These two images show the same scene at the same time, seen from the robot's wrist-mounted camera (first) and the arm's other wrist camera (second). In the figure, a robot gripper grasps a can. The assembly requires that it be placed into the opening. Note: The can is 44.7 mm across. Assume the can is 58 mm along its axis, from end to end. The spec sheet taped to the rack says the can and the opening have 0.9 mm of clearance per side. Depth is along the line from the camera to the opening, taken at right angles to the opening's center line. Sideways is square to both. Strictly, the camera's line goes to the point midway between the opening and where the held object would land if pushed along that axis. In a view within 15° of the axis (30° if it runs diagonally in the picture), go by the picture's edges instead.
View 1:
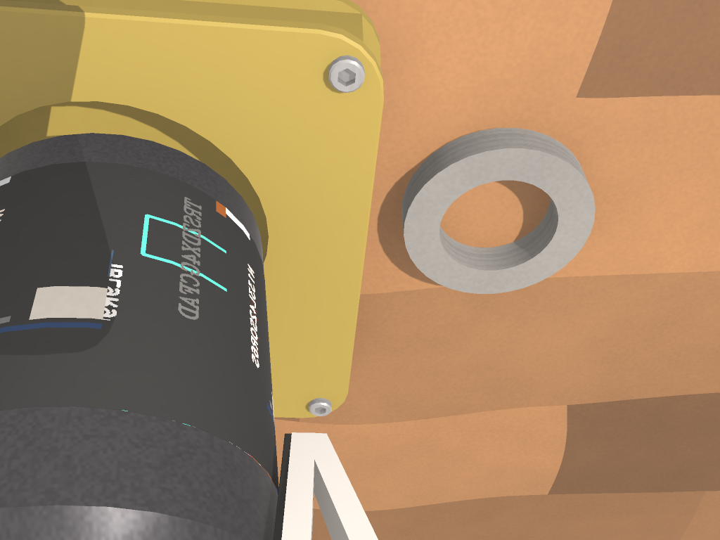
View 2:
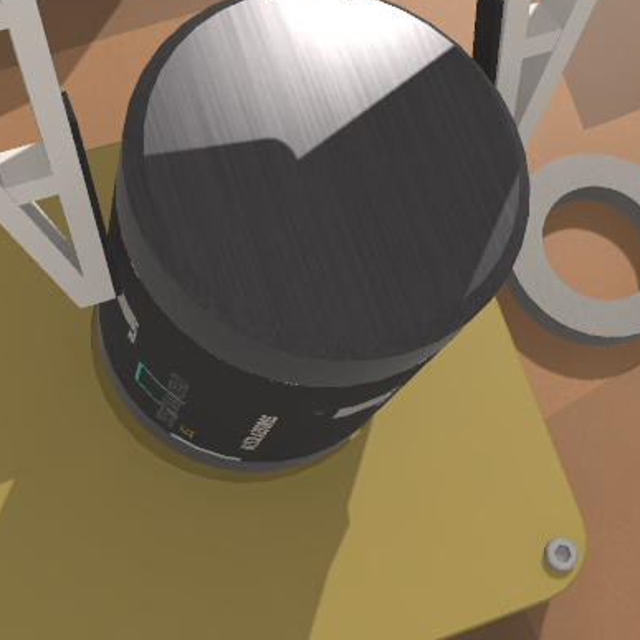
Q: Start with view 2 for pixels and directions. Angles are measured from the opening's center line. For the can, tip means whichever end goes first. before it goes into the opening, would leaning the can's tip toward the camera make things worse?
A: yes
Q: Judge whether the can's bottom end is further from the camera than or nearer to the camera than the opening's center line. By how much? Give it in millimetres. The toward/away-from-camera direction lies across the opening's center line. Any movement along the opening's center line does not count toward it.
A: Nearer, 0.5 mm
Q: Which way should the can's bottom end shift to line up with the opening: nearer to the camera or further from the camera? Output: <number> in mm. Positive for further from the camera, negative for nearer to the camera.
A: 0.5
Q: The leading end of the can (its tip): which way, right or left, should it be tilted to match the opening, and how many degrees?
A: Right, 6°
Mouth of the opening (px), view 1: (123, 229)
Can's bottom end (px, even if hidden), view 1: (119, 247)
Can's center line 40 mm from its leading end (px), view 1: (84, 476)
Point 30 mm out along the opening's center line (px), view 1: (70, 380)
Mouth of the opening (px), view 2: (246, 329)
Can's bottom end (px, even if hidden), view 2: (249, 326)
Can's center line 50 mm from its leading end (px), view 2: (322, 182)
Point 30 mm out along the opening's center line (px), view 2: (256, 263)
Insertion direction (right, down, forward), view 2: [-0.13, 0.35, 0.93]
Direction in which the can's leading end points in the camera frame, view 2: [-0.24, 0.38, 0.89]
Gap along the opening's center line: 3.6 mm
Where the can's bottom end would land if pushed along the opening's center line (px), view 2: (247, 332)
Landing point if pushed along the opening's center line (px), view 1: (124, 232)
